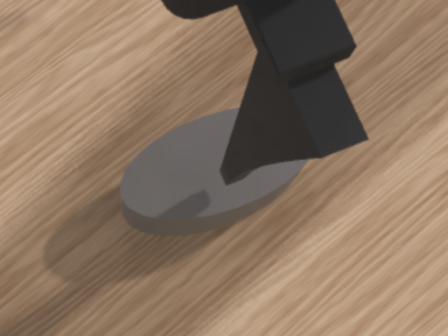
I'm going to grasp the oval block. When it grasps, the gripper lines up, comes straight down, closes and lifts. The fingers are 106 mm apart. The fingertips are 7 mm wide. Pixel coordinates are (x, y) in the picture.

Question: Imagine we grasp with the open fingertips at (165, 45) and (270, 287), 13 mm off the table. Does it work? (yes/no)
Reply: yes
